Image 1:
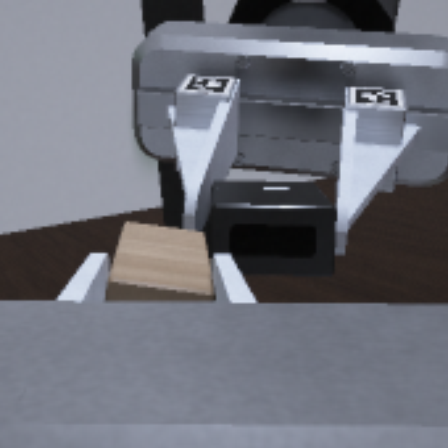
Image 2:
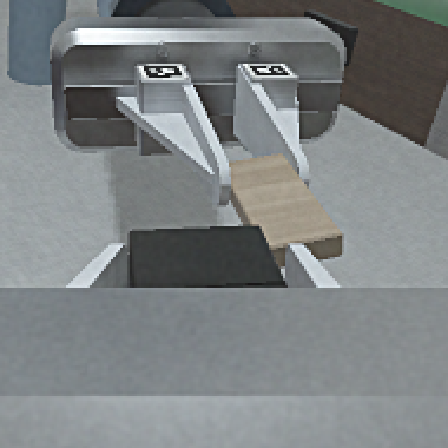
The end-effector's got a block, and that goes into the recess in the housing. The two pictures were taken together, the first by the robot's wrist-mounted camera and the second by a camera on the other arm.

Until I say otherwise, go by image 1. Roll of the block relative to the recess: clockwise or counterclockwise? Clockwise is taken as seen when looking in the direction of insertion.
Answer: clockwise
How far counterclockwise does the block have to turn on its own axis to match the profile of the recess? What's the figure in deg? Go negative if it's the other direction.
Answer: 7
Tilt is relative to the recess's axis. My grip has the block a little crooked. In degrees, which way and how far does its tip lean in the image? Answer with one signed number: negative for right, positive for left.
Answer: 3°
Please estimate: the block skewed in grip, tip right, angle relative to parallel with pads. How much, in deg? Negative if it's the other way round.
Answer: 0
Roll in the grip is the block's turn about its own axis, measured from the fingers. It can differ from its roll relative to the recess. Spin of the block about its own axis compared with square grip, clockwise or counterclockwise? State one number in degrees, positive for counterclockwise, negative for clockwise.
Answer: -7
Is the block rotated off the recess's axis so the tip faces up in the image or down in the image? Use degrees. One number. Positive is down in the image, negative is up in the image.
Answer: 0
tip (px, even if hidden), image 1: [162, 240]
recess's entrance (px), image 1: [272, 241]
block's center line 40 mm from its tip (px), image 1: [160, 294]
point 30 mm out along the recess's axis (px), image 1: [285, 279]
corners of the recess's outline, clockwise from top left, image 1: [230, 223], [317, 225], [315, 258], [229, 256]
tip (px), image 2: [304, 253]
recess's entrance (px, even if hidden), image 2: [194, 259]
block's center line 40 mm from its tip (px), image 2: [256, 175]
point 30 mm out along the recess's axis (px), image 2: [178, 196]
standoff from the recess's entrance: 0.001 m
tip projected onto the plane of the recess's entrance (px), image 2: [305, 254]
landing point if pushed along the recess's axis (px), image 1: [163, 239]
